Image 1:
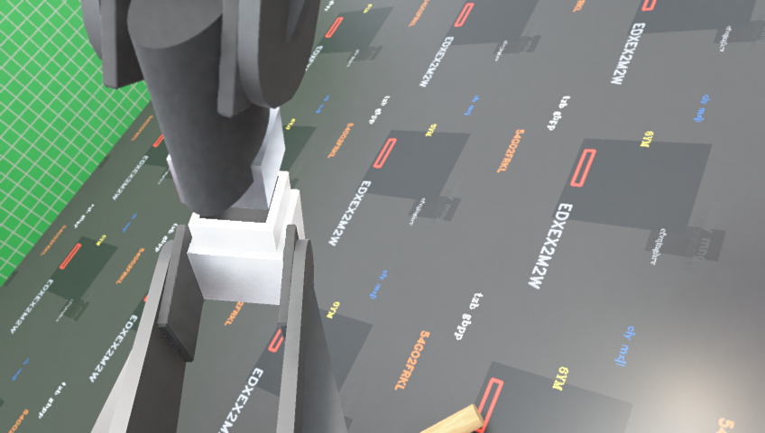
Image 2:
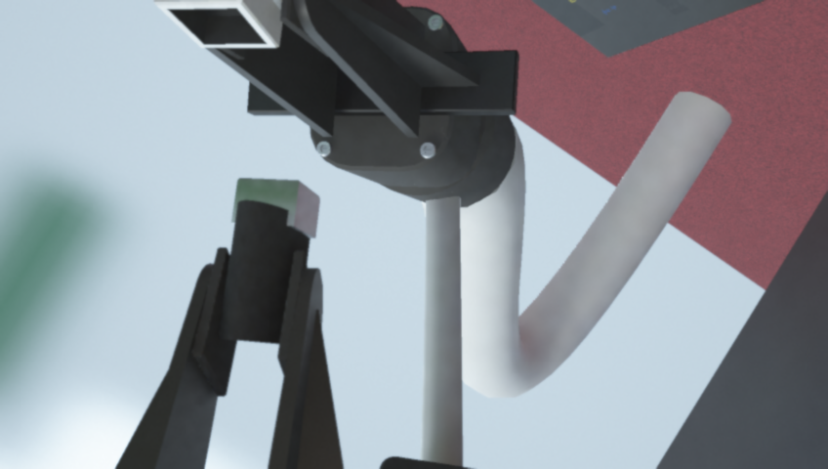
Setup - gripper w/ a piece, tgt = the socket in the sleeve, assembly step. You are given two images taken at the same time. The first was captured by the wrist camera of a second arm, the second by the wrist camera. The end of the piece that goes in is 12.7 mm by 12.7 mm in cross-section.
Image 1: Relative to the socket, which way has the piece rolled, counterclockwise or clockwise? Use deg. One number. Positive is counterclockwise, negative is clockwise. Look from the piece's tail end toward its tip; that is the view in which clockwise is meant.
0
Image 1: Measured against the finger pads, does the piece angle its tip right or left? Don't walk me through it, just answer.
right
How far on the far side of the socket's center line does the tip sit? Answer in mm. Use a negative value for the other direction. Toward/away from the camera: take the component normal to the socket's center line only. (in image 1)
-20.4
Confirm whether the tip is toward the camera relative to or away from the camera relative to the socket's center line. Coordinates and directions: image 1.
toward
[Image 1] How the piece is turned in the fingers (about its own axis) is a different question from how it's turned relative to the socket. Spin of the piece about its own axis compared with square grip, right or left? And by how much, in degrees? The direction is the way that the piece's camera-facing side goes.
11° right
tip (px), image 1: (236, 177)
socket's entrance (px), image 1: (240, 196)
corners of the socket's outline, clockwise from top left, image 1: (216, 171), (279, 175), (266, 223), (198, 218)
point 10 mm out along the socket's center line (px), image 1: (232, 160)
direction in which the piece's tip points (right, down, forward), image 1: [-0.02, 0.66, 0.75]
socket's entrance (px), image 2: (219, 27)
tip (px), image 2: (280, 186)
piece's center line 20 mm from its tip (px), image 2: (267, 285)
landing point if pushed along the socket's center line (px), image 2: (295, 72)
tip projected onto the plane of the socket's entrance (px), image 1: (257, 274)
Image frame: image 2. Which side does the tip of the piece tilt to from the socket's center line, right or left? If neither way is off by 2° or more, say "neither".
neither
